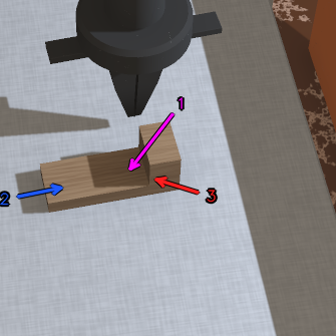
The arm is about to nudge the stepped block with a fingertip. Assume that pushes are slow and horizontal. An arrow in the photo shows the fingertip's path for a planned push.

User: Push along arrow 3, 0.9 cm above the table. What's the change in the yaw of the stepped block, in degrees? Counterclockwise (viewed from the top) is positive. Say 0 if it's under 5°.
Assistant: 11
